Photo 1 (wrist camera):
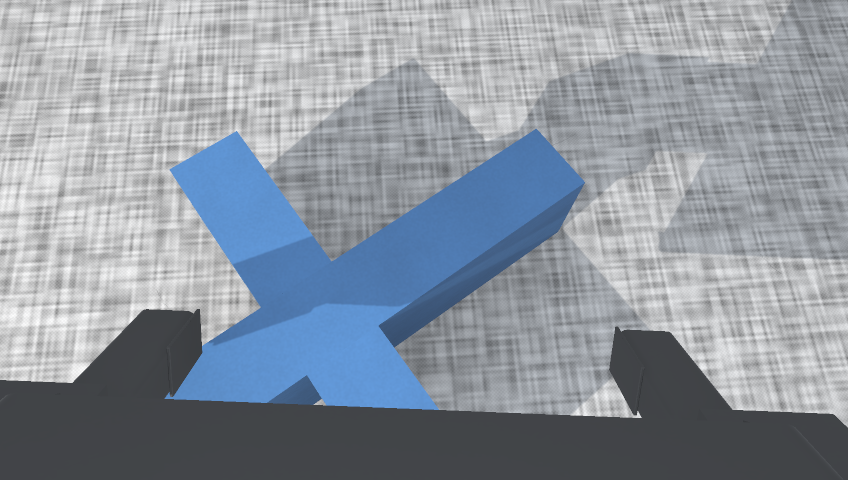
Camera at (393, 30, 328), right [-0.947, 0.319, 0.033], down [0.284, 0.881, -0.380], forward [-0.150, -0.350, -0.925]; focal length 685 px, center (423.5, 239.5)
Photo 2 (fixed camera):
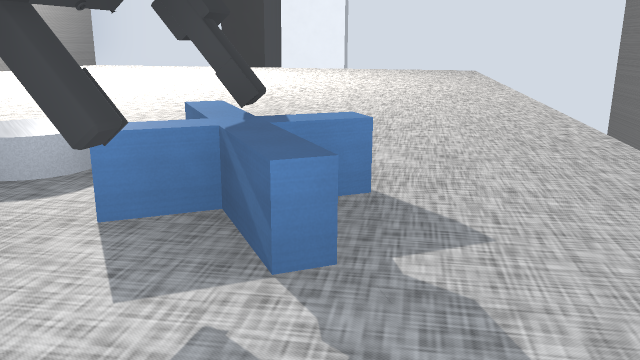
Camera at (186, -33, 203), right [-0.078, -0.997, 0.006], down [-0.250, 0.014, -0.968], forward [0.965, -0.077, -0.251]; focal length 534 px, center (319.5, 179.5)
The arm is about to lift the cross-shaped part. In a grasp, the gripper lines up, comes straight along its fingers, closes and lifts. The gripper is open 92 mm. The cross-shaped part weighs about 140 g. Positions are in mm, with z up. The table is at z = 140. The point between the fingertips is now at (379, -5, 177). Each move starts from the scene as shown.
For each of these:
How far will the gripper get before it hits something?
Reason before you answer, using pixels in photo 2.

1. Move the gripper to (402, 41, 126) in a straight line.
Path of the gripper's tip: (198, 113) to (100, 231)
Height above the table: 37 mm to -14 mm
After 3 mm, a finger hits the cross-shaped part at (237, 112).
Answer: About 3 mm

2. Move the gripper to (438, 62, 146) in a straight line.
Path of the gripper's tip: (198, 113) to (75, 163)
Height above the table: 37 mm to 6 mm
After 6 mm, a finger hits the cross-shaped part at (233, 111).
Answer: About 6 mm

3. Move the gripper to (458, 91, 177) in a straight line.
Path of the gripper's tip: (198, 113) to (21, 93)
Height above the table: 37 mm to 37 mm
Nothing is in the way.
Answer: All the way

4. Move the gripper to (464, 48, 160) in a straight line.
Path of the gripper's tip: (198, 113) to (119, 125)
Height above the table: 37 mm to 20 mm
After 10 mm, a finger hits the cross-shaped part at (231, 109).
Answer: About 10 mm
